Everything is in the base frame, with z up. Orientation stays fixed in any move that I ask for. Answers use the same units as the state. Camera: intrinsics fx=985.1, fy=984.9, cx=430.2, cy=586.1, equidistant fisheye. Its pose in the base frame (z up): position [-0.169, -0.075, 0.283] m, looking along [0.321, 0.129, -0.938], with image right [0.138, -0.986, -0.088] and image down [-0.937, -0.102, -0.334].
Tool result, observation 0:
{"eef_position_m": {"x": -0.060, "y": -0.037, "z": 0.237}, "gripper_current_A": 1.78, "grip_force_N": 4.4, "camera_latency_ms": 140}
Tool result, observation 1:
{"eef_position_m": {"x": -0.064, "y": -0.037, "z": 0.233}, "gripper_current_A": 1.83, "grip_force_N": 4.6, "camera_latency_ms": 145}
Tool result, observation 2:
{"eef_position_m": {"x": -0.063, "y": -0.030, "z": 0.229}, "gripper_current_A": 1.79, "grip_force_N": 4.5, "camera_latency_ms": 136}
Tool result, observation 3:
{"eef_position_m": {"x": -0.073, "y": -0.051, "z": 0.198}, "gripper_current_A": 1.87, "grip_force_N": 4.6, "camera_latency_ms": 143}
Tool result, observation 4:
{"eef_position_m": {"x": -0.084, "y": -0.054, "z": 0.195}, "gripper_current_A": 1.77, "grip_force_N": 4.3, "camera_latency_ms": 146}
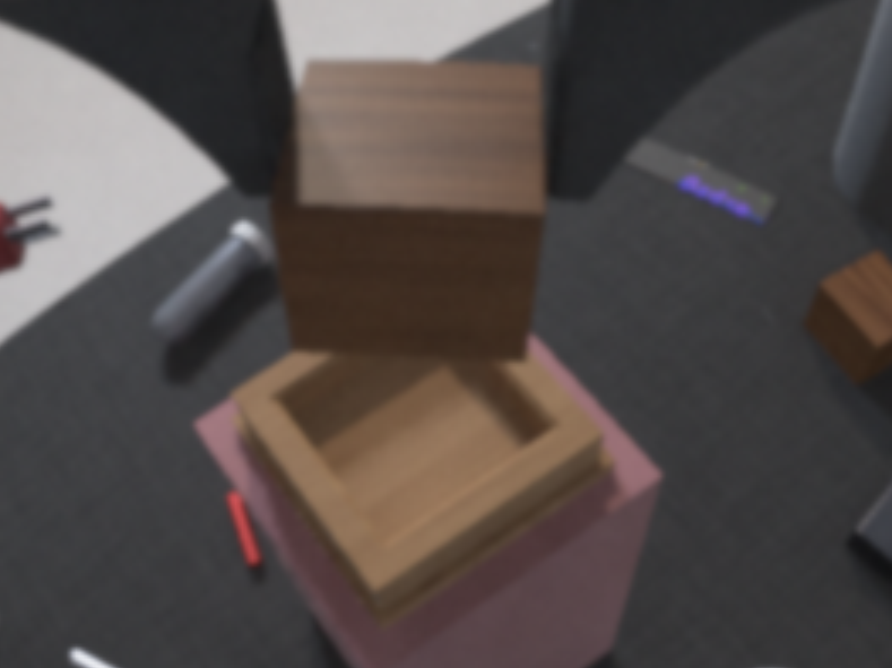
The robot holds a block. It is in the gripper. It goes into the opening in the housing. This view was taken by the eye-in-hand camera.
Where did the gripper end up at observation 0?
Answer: {"x": -0.060, "y": -0.037, "z": 0.237}
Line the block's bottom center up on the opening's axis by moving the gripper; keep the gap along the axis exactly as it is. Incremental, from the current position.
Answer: {"x": 0.005, "y": 0.006, "z": 0.000}
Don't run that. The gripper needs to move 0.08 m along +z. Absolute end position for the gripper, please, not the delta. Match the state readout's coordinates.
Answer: {"x": -0.084, "y": -0.054, "z": 0.275}
